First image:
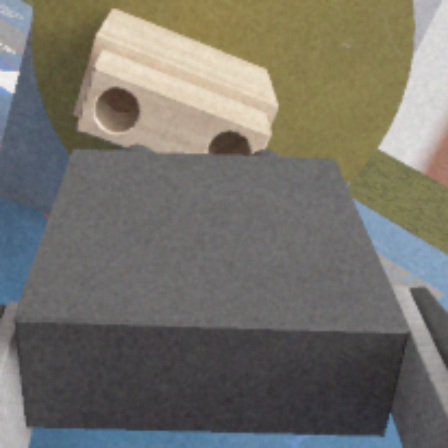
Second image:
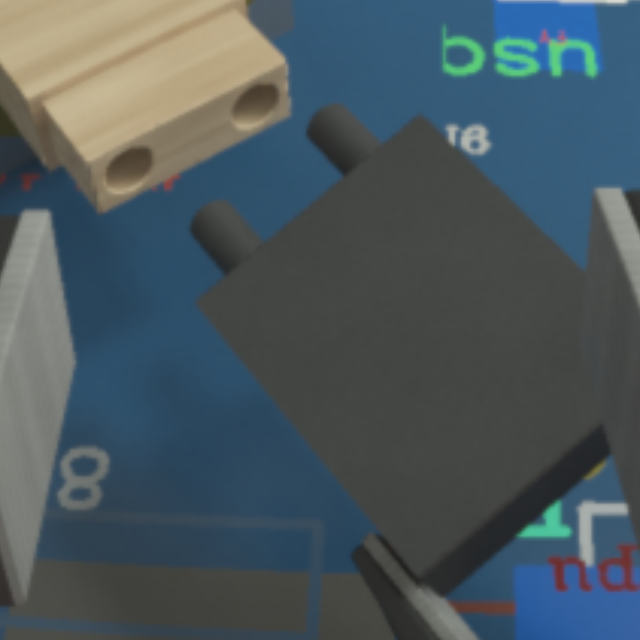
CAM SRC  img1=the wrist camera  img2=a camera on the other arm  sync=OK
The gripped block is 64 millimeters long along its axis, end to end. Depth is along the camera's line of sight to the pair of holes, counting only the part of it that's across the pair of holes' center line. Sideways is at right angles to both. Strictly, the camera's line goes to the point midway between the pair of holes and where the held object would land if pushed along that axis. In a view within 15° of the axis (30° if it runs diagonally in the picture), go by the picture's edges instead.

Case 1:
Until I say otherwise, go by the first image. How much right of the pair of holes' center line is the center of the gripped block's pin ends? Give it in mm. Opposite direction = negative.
5.3

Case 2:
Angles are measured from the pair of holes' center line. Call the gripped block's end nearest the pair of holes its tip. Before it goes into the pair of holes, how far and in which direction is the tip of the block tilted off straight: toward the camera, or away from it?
2° toward the camera

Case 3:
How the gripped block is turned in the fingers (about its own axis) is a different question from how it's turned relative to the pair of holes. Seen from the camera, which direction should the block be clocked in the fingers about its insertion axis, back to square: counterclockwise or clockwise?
counterclockwise

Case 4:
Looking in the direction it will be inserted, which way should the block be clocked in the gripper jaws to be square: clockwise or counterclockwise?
Counterclockwise

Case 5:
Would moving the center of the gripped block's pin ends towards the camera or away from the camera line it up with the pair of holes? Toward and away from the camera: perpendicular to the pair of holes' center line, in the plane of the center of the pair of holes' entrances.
Towards

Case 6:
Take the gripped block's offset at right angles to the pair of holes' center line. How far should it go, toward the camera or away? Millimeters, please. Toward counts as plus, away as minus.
+2.2 mm

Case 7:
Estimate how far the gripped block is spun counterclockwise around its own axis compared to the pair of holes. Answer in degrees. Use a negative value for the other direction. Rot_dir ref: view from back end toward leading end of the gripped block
18
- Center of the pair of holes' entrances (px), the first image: x=173, y=132
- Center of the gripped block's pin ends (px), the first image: x=201, y=165
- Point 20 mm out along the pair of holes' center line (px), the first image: x=170, y=167
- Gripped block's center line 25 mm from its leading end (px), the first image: x=203, y=226
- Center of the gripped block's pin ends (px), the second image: x=266, y=168
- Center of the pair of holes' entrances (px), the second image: x=193, y=137
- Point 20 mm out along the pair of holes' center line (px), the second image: x=264, y=219
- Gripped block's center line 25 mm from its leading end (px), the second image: x=368, y=279
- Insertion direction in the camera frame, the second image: [-0.55, -0.65, 0.52]
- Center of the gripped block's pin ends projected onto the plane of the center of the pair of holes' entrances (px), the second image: x=226, y=123
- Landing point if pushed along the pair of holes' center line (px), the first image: x=201, y=145
